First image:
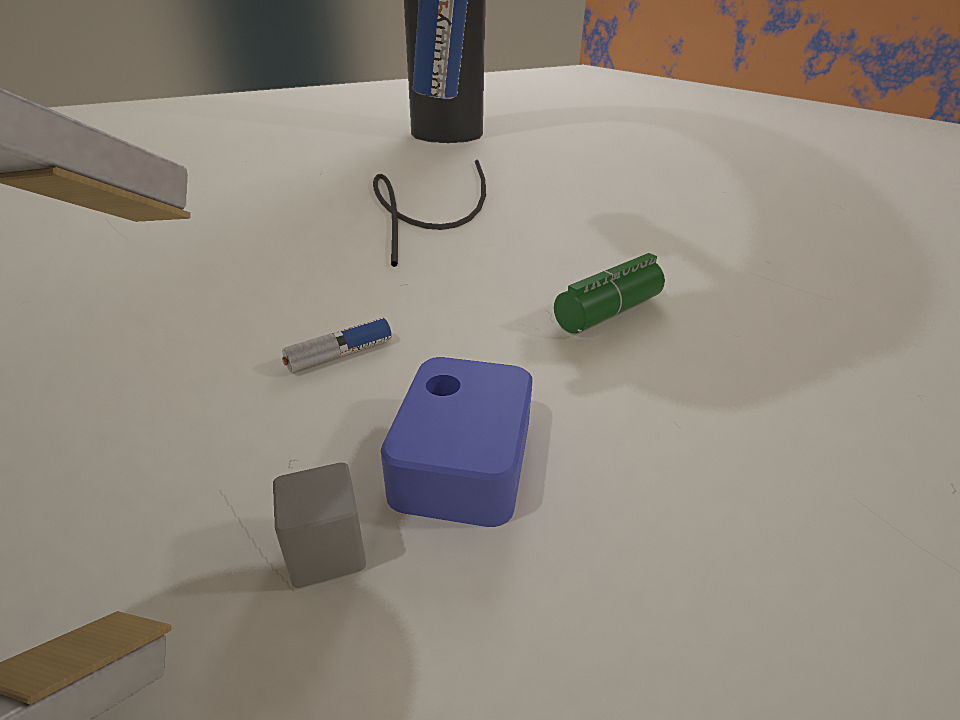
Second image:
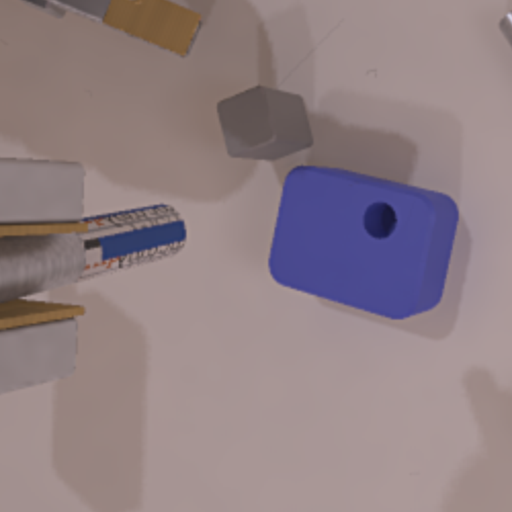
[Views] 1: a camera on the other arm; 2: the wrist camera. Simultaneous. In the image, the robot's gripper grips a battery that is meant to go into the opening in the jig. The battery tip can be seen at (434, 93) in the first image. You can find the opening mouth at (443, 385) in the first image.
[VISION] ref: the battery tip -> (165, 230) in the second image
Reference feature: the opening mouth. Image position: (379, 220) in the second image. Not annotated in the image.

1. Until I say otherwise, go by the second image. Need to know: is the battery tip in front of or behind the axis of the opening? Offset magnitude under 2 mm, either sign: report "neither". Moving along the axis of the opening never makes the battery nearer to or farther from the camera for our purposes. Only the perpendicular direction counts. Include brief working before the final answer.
The second image: tip at (165, 230), opening at (379, 220)
The first image: tip at (434, 93), opening at (443, 385)
Let g be the gap along the axis, d the offset away from the second image's camera, and s the offset downward in the second image
s ≈ 0.0 mm
In the second image it looks 41.3 mm out along the axis: 0.46 g + 0.89 d = 41.3
In the first image it looks 68.8 mm out along the axis: 0.79 g - 0.61 d + 0.01 s = 68.8
Solving: g = 87.9 mm, d = 1.0 mm
Final answer: neither

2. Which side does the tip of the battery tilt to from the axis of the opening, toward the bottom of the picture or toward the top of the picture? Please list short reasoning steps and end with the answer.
Tip at (165, 230)
30 mm back along its center line: (25, 262)
If it were straight, that would be at (24, 237)
The difference has a component of 24.8 px toward the bottom of the picture
At about 6.39 px/mm, that's 24.8 / 6.39 = 3.9 mm
Its rear end leans asin(3.9 / 30) = 7° that way, so its tip points toward the top of the picture
Final answer: Up

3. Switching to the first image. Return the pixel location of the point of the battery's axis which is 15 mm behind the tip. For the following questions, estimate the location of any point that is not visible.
(441, 19)

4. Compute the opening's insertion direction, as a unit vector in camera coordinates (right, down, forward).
[-0.02, 0.82, 0.57]

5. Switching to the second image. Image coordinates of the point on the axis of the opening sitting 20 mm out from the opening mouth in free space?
(346, 222)

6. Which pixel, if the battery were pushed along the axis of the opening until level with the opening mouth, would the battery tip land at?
(376, 220)

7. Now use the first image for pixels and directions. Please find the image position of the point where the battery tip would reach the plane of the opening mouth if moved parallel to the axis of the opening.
(443, 387)
